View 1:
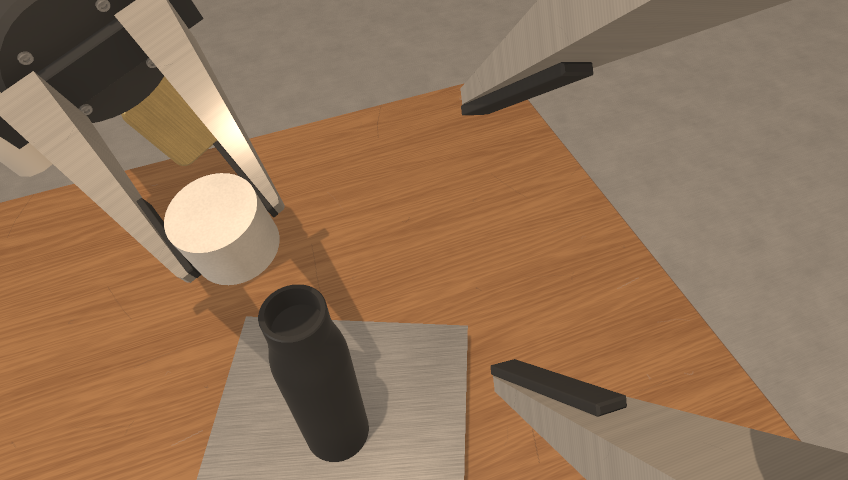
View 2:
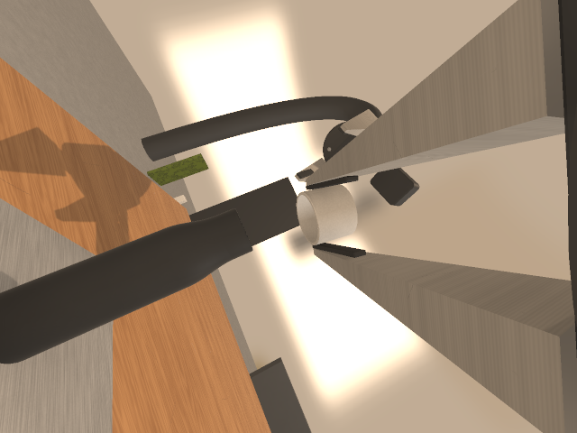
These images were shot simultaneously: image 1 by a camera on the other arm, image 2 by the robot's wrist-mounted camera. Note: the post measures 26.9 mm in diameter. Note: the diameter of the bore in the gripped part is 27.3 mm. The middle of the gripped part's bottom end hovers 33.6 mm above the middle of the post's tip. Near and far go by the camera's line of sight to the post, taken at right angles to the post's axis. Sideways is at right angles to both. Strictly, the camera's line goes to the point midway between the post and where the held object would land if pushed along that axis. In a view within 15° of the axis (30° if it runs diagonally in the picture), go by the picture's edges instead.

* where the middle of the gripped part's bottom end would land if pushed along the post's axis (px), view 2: (250, 243)
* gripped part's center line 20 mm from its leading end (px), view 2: (338, 210)
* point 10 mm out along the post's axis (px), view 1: (286, 297)
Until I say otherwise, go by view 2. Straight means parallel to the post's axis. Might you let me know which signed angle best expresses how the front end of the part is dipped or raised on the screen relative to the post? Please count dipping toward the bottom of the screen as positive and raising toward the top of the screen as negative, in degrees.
-8°
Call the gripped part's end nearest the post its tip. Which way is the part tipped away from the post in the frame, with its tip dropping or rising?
rising
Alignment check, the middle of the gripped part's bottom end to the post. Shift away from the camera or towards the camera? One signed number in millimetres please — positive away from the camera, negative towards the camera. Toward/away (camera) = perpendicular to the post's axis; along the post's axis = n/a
11.7
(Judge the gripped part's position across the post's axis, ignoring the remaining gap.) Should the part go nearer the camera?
No
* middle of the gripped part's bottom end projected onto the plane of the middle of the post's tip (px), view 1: (261, 299)
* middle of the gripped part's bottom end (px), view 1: (237, 246)
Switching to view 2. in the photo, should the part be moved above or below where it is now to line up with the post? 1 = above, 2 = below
1
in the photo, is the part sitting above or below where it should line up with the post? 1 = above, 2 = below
2
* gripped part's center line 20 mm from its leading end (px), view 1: (213, 215)
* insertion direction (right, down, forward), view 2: [-0.91, 0.38, -0.18]
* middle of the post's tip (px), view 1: (292, 311)
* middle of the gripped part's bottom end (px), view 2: (306, 219)
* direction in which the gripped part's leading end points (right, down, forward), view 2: [-0.93, 0.24, -0.27]
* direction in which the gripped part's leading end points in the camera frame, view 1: [0.11, 0.51, 0.85]
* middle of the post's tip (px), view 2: (244, 229)
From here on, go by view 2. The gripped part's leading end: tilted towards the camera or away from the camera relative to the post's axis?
towards
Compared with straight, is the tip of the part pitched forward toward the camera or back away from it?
The tip is pitched forward toward the camera.
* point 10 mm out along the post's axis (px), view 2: (260, 222)
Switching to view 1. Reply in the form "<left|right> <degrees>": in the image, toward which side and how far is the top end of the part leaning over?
left 8
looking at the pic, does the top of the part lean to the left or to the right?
left
